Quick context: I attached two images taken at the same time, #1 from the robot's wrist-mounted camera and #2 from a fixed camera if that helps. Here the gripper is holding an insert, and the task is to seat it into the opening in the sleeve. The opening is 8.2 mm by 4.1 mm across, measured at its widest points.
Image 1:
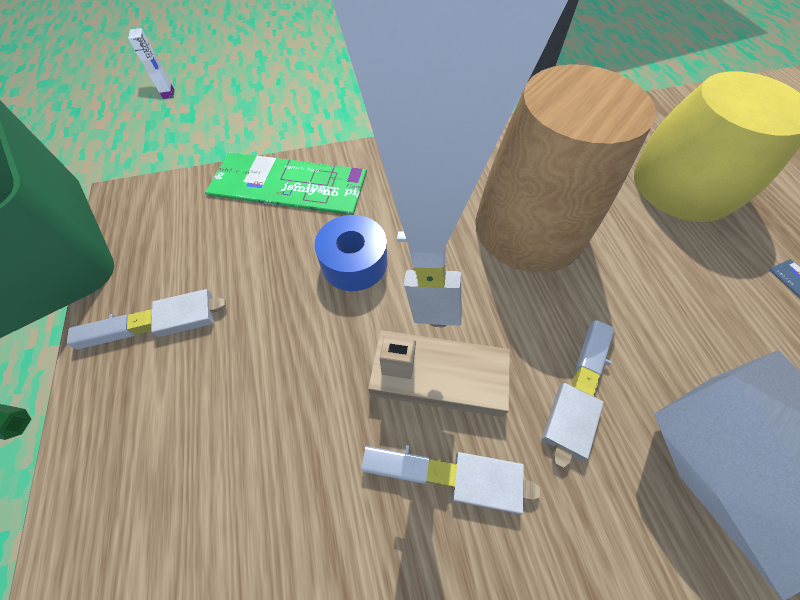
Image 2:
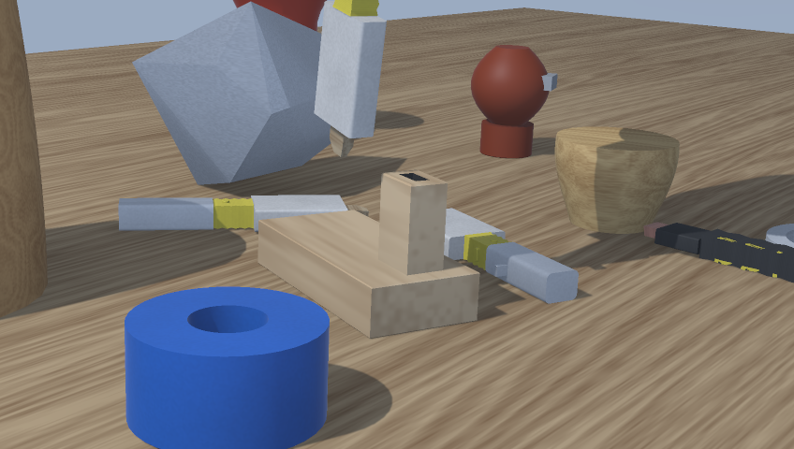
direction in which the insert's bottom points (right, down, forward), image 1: [0.15, 0.51, 0.85]
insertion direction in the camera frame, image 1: [0.00, 0.49, 0.87]

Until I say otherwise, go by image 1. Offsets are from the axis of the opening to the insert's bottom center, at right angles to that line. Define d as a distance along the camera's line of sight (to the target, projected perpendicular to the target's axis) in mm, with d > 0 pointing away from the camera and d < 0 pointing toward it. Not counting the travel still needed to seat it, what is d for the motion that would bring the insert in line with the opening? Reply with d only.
-12.0

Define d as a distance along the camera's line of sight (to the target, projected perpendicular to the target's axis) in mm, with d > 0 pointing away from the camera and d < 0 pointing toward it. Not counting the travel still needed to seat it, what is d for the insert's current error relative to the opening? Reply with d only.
12.0
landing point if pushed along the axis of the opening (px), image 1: [438, 328]
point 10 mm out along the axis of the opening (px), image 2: [416, 137]
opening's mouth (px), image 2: [414, 177]
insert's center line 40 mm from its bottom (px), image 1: [431, 274]

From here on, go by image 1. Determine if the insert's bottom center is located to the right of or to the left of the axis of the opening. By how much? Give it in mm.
right, 16.7 mm
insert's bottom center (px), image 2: [339, 154]
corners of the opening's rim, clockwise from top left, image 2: [398, 174], [412, 172], [429, 179], [415, 181]

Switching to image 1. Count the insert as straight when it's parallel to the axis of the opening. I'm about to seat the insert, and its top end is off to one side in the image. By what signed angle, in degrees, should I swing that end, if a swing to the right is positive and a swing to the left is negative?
9°

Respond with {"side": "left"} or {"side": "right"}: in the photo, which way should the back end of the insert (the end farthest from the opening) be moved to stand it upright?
{"side": "right"}
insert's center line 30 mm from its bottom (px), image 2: [352, 40]
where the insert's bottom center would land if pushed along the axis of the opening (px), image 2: [339, 167]
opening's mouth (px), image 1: [398, 349]
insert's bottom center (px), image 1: [439, 325]
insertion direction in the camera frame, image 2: [-0.04, 0.97, 0.26]
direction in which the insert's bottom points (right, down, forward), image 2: [-0.11, 0.91, 0.39]
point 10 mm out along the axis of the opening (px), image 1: [397, 340]

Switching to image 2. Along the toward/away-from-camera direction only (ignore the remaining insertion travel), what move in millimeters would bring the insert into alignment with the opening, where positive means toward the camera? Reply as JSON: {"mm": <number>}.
{"mm": 8.0}

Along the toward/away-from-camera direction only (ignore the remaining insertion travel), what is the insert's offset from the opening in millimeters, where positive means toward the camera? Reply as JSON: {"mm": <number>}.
{"mm": -8.0}
